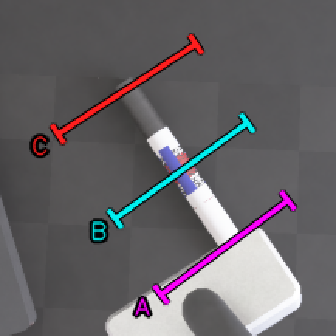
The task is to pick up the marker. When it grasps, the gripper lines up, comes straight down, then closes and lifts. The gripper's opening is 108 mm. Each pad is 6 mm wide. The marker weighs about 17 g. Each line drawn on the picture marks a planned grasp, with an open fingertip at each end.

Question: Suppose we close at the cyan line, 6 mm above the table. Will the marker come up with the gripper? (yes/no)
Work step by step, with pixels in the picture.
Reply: Open fingertips: [115, 218] and [247, 122]
Way in: clear.
The fingers overlap it by 10 mm from their tips.
Width at the pads: 15 mm
Once gripped, the pads press on it head-on.
Weight: about 17 g
Center of mass: [182, 170], 0 mm horizontally from the middle of where it's gripped
The pads can hold that.
Answer: yes
